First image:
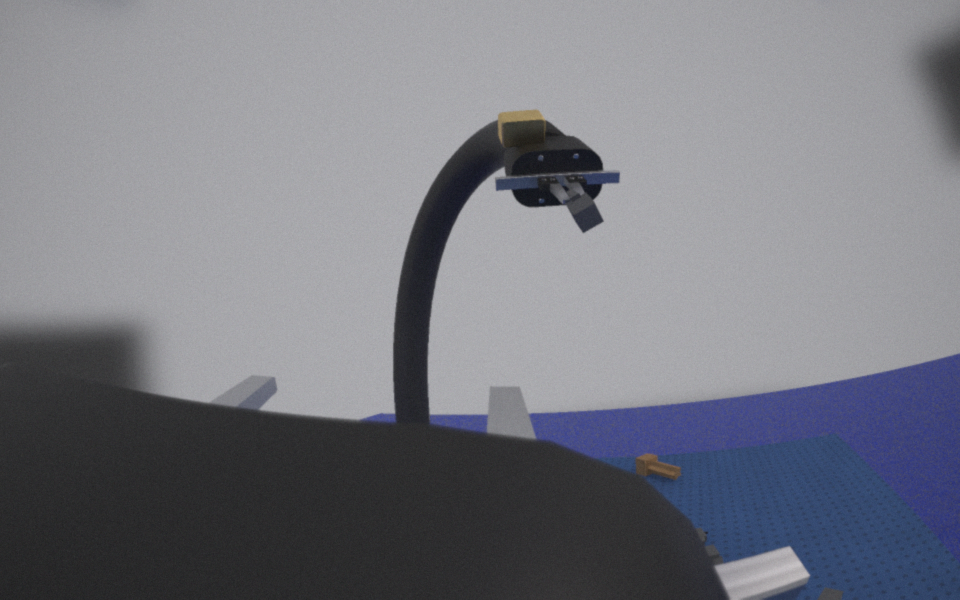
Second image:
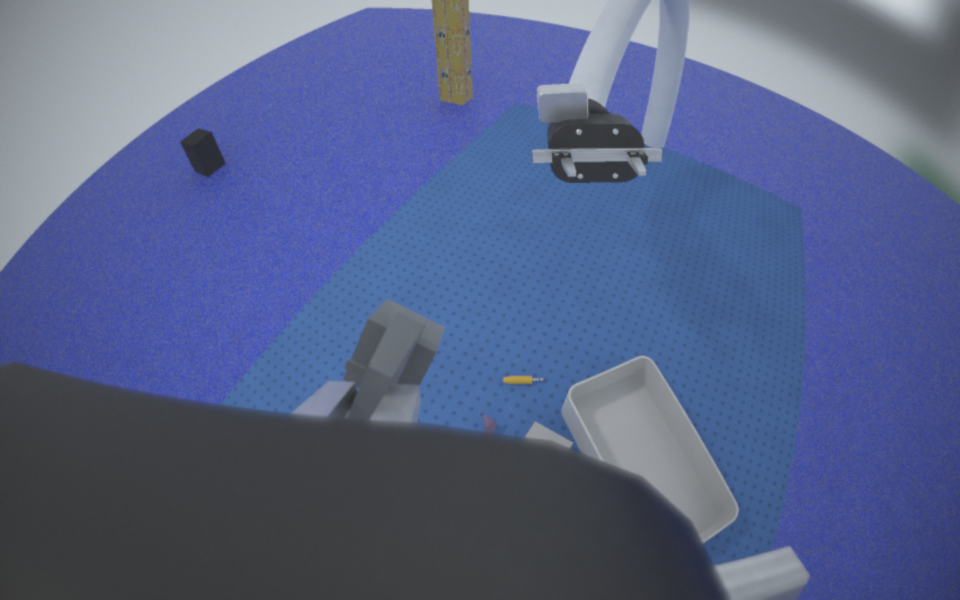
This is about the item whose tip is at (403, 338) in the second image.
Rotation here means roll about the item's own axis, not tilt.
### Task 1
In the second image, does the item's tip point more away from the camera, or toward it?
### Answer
Away

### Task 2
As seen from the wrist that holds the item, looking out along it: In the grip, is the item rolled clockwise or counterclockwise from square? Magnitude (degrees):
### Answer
28° clockwise

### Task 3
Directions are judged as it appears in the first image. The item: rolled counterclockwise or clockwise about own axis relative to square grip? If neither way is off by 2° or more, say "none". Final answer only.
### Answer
Counterclockwise
